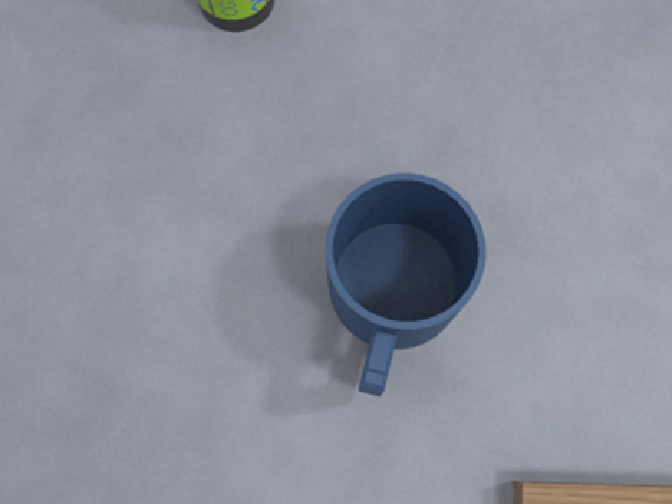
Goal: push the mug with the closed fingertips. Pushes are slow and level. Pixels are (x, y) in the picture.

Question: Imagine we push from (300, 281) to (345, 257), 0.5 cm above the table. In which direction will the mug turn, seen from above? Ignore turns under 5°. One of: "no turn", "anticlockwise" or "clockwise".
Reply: clockwise
